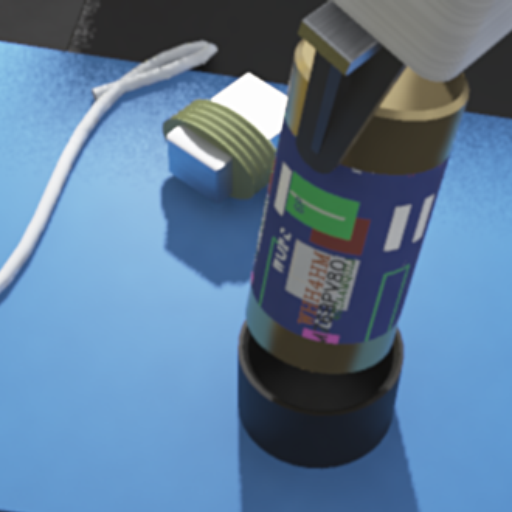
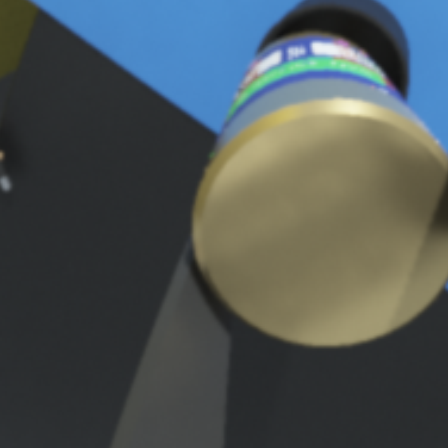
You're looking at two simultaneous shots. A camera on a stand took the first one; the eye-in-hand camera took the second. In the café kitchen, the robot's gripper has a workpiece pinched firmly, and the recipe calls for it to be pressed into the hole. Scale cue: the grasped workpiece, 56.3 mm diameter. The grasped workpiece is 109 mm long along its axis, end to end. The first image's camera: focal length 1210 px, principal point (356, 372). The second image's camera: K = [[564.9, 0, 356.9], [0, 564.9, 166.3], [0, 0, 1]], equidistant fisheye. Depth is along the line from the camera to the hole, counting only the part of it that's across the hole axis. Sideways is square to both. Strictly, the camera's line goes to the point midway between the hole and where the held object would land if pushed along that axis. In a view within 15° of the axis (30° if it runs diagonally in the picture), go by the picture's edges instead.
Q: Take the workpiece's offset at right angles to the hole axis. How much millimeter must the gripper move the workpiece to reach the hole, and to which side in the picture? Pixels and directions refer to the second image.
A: 2 mm to the right
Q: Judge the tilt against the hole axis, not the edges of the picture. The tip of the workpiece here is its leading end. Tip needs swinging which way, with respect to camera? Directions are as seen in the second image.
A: Toward the camera.
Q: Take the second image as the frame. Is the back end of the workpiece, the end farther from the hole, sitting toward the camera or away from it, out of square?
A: Toward the camera
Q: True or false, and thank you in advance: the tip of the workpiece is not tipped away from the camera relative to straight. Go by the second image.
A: False
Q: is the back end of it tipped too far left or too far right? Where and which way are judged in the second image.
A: right
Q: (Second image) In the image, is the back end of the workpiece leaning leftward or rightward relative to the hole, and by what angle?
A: Rightward, 8.1°
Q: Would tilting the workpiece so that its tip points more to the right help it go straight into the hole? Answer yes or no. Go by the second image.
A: yes
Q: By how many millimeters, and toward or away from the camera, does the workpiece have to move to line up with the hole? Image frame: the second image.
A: 5 mm toward the camera.
